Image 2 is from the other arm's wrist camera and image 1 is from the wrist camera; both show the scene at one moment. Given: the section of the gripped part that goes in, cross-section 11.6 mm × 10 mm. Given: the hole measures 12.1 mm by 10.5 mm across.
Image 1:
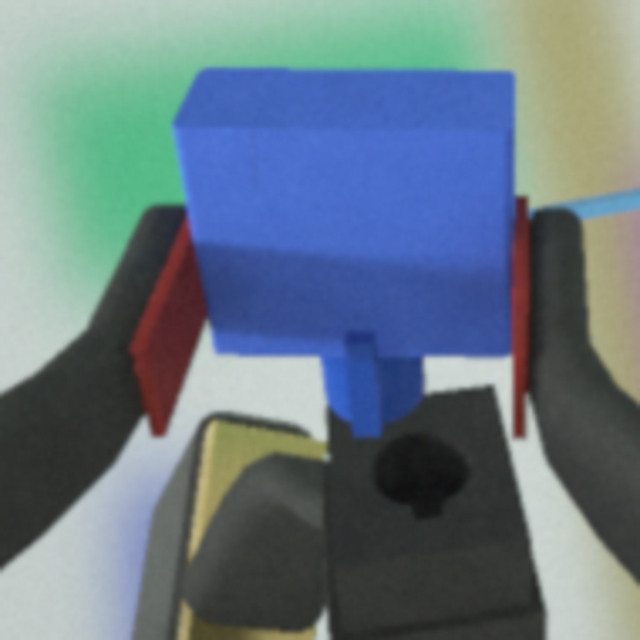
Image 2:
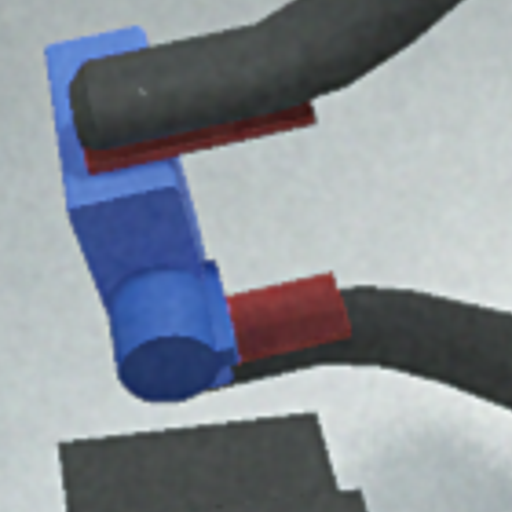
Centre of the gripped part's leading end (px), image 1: (375, 389)
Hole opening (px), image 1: (421, 467)
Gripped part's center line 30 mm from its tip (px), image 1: (353, 131)
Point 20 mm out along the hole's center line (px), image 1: (412, 320)
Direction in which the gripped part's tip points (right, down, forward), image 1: [-0.01, 0.84, 0.55]
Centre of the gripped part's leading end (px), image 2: (170, 371)
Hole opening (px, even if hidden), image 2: (192, 493)
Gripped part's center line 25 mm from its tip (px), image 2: (137, 196)
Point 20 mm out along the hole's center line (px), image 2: (161, 337)
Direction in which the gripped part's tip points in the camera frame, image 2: [0.24, 0.81, -0.53]
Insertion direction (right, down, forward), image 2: [0.25, 0.81, -0.53]
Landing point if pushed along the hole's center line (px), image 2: (189, 465)
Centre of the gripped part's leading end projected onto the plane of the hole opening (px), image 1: (382, 471)

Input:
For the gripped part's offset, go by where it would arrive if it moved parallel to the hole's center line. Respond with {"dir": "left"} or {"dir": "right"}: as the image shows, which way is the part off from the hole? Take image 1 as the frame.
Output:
{"dir": "left"}

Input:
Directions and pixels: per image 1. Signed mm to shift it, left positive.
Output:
-4 mm

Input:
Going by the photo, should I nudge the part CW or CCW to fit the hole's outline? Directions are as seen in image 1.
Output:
Nudge it 11.0° CCW.

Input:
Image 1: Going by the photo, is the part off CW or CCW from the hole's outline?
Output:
It's off 11.0° CW.

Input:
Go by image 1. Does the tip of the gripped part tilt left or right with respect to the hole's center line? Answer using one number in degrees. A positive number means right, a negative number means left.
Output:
0.0

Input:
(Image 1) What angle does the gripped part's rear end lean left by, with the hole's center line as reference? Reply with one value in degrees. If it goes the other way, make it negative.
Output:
0.0

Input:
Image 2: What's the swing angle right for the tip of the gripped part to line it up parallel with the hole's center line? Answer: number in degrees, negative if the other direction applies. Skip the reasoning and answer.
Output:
0.6
